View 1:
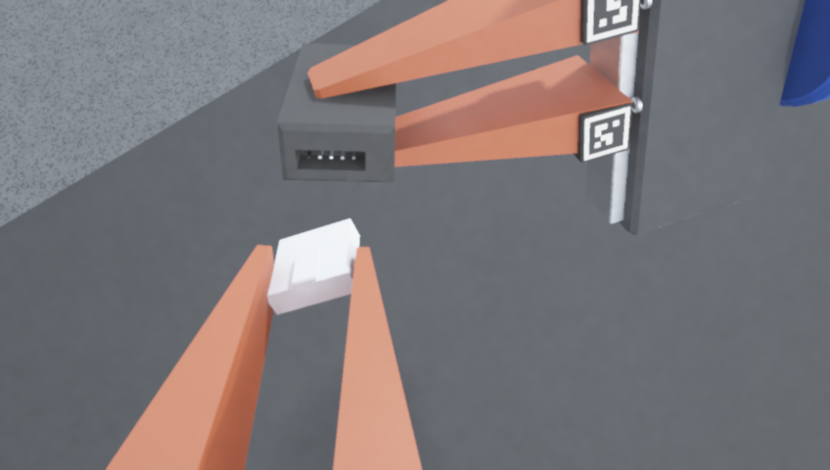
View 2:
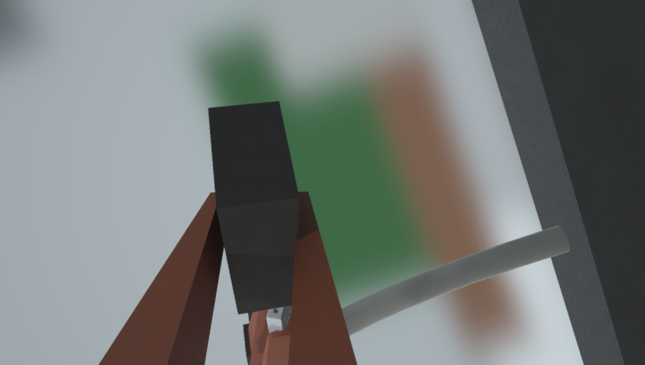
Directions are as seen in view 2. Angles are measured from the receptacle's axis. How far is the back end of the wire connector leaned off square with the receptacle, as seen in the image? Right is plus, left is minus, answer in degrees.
2°

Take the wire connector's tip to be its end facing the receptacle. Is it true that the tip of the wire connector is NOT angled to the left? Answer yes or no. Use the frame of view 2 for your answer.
no

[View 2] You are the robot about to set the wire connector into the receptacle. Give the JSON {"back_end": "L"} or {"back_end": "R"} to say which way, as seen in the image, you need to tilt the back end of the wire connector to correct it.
{"back_end": "L"}

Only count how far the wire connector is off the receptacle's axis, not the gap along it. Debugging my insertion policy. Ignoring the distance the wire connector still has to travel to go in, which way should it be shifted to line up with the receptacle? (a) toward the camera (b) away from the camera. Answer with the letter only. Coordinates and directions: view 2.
a

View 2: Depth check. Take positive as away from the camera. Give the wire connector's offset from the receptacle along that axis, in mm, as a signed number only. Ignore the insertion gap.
+1

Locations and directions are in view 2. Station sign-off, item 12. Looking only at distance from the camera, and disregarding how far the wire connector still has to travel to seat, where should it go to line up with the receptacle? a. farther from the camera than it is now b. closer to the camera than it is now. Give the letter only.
b

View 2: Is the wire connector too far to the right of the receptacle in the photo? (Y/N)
Y
